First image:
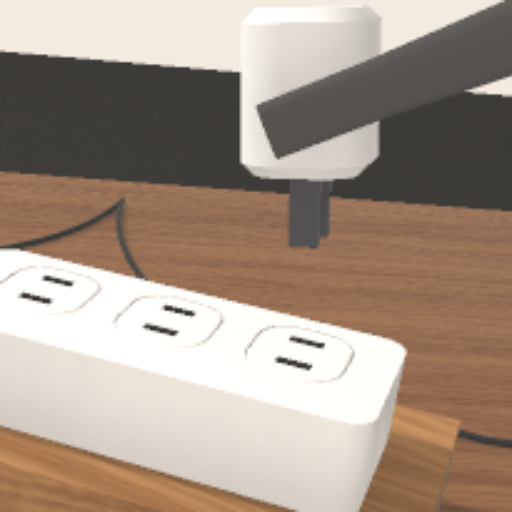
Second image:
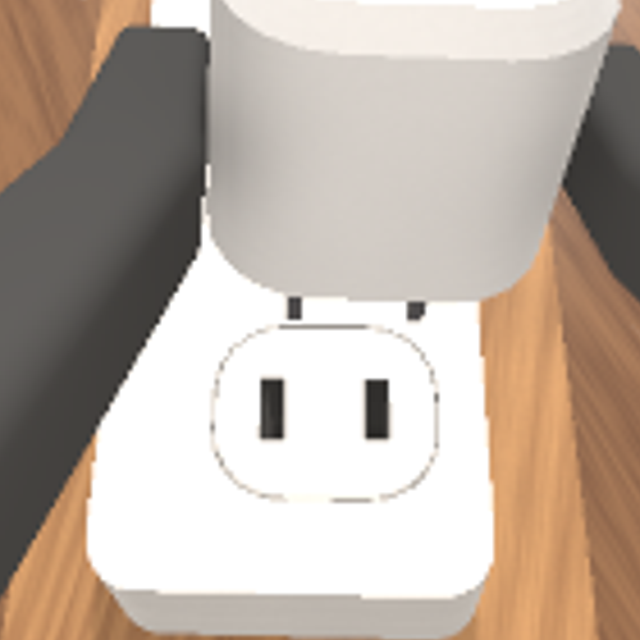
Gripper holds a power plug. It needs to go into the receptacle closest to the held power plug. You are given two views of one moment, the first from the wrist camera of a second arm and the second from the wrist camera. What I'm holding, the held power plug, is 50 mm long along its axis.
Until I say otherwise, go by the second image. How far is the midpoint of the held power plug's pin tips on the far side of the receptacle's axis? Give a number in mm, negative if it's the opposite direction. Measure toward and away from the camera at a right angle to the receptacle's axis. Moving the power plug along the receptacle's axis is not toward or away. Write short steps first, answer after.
The second image: tip at (352, 298), receptacle at (324, 409)
The first image: tip at (309, 241), receptacle at (300, 352)
Let g be the gap along the axis, d the offset away from the second image's camera, and s the offset to the right in the second image
s ≈ 3.7 mm
In the second image it looks 11.1 mm out along the axis: 0.36 g + 0.93 d - 0.03 s = 11.1
In the first image it looks 24.1 mm out along the axis: 0.91 g + 0.05 d + 0.41 s = 24.1
Solving: g = 24.7 mm, d = 2.5 mm
Final answer: +2.5
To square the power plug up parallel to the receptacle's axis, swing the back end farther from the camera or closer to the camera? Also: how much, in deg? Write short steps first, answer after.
Tip at (352, 298)
30 mm back along its center line: (385, 96)
If it were straight, that would be at (349, 142)
The difference has a component of 48.7 px farther from the camera
At about 9.48 px/mm, that's 48.7 / 9.48 = 5.1 mm
Its back end leans asin(5.1 / 30) = 10° that way, so its tip points closer to the camera
Final answer: 10° closer
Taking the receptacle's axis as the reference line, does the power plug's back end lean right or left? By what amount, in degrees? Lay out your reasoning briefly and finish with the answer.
Tip at (352, 298)
30 mm back along its center line: (385, 96)
If it were straight, that would be at (349, 142)
The difference has a component of 39.4 px right
At about 11.53 px/mm, that's 39.4 / 11.53 = 3.4 mm
Its back end leans asin(3.4 / 30) = 7° that way, so its tip points left
Final answer: 7° right
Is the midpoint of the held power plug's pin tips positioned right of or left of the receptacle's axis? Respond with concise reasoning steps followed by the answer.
Tip at (352, 298), receptacle at (324, 409)
Gap along the axis ≈ 24.6 mm
Pushed straight in, it lands at (353, 387)
Its miss has a component of 30.0 px right
Scale that way ≈ 8.17 px/mm
Offset = 30.0 / 8.17 = 3.7 mm
Final answer: Right
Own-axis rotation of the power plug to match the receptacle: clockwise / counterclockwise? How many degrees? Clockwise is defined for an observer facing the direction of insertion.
2° clockwise
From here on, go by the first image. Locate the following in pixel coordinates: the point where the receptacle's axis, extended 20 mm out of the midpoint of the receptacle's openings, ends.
(315, 269)
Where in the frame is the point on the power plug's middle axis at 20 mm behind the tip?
(310, 149)
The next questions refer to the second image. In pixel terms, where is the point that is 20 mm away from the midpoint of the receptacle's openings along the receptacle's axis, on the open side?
(319, 341)
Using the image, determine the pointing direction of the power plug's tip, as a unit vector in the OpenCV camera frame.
[-0.05, 0.72, 0.69]
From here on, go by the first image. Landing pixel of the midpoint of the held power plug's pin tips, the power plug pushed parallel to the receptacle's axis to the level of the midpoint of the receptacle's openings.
(291, 343)
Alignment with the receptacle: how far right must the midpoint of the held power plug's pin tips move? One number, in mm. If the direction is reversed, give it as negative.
+2.2
